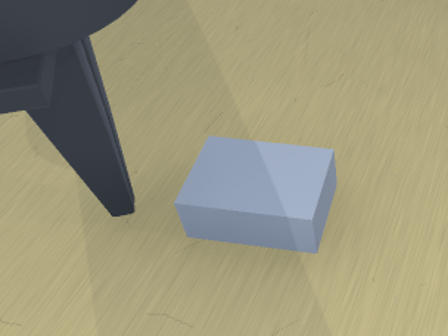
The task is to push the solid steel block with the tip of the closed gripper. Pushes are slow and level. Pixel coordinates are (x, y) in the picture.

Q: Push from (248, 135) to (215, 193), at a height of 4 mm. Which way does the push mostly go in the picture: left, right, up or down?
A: down

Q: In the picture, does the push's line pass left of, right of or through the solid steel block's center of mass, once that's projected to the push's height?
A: Left of it

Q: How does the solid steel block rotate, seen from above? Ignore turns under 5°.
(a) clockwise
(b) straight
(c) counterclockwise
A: c
